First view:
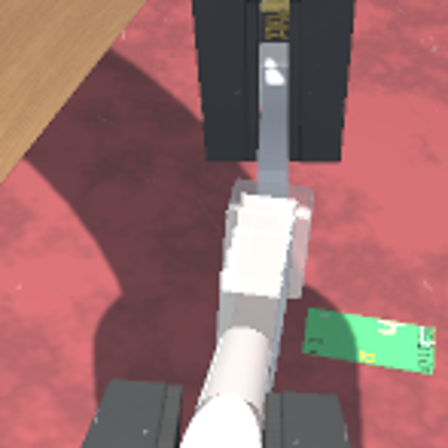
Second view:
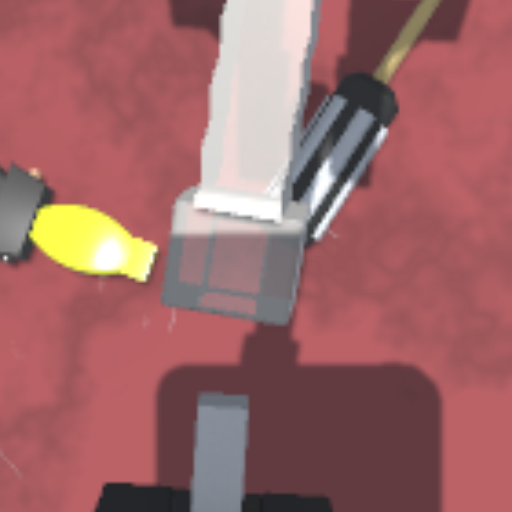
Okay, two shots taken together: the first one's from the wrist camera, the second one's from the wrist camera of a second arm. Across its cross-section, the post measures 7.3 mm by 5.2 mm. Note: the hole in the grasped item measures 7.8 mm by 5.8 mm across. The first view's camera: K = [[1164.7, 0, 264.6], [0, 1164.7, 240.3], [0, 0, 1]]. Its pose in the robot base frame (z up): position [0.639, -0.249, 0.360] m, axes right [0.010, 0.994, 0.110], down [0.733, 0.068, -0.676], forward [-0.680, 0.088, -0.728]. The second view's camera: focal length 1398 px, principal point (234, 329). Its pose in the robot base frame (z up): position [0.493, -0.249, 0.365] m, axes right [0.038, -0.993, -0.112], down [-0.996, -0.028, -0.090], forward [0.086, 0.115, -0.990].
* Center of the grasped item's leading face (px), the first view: (271, 222)
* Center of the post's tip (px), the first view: (272, 189)
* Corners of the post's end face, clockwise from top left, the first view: (256, 171), (287, 171), (287, 207), (257, 207)
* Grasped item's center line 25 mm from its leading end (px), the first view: (253, 306)
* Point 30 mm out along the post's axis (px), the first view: (269, 295)
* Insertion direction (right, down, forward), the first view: [0.02, -0.56, 0.83]
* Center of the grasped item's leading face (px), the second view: (230, 302)
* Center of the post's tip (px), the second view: (223, 400)
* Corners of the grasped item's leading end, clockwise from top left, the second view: (179, 280), (295, 300), (287, 327), (158, 305)
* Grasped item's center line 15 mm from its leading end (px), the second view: (252, 157)
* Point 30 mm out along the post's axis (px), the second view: (243, 107)
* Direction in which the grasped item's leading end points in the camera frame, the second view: [-0.15, 0.97, 0.21]
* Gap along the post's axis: 10.2 mm
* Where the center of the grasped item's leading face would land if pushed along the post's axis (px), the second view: (223, 400)
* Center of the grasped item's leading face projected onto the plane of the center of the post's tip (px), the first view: (272, 189)
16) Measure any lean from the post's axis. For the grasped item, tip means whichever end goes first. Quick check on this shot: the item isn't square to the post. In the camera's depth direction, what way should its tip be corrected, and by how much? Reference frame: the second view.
Toward the camera, 4.2°
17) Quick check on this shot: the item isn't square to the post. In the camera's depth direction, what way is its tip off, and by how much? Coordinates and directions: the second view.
Away from the camera, 4.2°
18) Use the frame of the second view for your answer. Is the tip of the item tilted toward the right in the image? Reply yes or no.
no
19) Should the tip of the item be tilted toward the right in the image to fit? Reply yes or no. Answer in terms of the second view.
yes
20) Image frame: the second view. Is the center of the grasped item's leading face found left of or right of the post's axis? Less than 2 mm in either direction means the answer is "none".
none
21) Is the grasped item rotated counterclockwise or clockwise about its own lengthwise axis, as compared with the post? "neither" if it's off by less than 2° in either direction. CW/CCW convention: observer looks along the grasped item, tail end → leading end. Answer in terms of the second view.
Clockwise
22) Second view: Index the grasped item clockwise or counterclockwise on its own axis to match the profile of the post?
Counterclockwise
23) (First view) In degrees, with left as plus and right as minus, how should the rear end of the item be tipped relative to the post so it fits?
-5.0°
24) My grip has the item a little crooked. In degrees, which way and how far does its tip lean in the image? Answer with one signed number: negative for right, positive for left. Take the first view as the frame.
-5.0°
